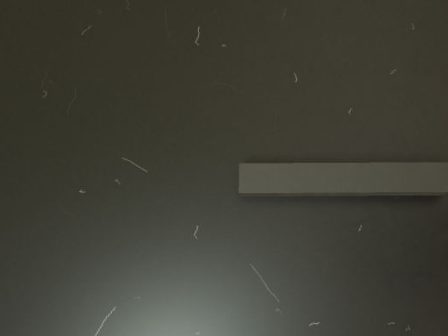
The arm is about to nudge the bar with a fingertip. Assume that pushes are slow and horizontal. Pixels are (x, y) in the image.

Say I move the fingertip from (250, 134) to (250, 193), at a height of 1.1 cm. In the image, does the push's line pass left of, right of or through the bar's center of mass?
Left of it

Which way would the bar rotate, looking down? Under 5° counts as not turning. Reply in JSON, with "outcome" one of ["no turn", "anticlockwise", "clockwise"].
{"outcome": "anticlockwise"}
